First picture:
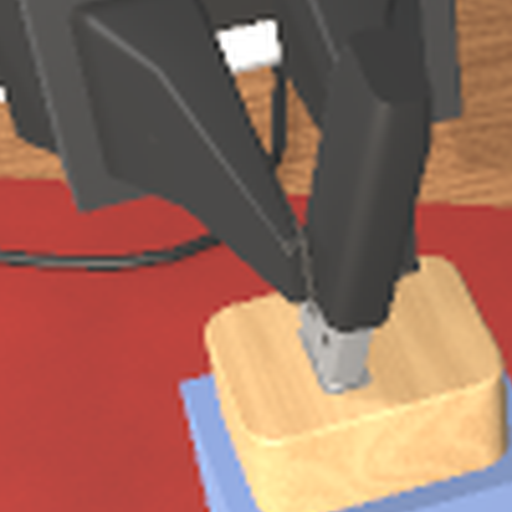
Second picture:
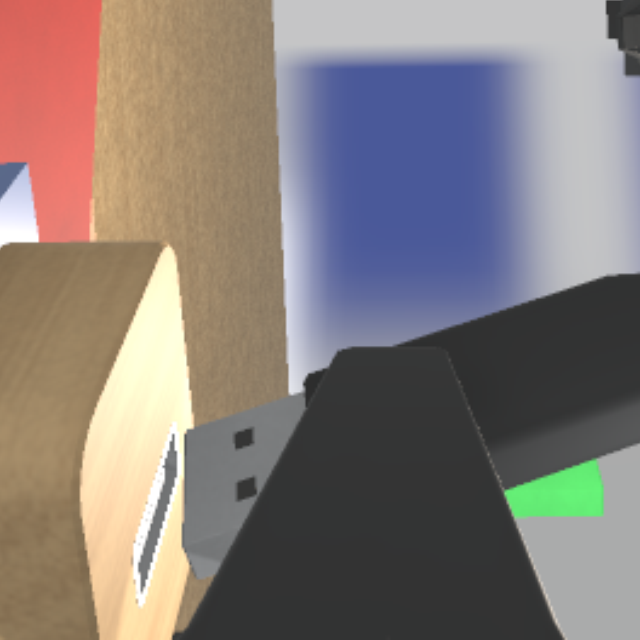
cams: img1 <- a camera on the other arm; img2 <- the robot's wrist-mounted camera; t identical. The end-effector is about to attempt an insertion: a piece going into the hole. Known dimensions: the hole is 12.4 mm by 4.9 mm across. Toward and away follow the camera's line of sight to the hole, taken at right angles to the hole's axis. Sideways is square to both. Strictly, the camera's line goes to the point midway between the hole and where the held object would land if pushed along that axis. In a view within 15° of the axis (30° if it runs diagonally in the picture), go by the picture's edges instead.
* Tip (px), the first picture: [329, 350]

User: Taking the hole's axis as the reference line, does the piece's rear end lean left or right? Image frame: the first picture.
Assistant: Right

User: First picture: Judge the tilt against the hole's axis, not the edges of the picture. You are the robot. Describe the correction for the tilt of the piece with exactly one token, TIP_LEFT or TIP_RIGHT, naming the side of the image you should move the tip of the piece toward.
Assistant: TIP_RIGHT

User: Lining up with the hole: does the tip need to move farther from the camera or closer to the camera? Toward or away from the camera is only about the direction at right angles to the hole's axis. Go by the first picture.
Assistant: Farther

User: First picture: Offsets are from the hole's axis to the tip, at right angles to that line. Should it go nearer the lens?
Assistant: No
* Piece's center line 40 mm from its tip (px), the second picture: [604, 360]
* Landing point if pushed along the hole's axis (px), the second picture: [163, 501]
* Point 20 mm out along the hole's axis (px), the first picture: [316, 236]
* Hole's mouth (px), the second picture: [158, 508]

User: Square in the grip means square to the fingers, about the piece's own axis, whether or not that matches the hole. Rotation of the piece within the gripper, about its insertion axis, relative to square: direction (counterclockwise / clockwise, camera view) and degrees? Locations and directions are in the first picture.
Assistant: counterclockwise, 2.7°

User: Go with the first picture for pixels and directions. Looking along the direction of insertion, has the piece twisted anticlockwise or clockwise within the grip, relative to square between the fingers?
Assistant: anticlockwise
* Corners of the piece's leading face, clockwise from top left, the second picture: [184, 428], [197, 462], [196, 582], [180, 546]
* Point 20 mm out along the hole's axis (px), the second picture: [384, 506]
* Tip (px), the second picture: [189, 501]
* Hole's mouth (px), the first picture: [334, 355]
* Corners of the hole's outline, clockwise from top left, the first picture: [303, 330], [338, 320], [365, 381], [329, 391]
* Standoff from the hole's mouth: 2.4 mm
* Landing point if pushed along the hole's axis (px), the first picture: [331, 363]

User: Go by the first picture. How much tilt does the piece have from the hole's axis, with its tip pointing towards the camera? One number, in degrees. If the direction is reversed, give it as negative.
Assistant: -9.2

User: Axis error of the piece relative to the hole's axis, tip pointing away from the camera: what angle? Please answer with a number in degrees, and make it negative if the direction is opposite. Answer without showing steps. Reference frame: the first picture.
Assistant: 9.2

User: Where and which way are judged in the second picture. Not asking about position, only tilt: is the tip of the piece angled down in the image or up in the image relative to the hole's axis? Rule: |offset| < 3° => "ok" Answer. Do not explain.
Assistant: Down
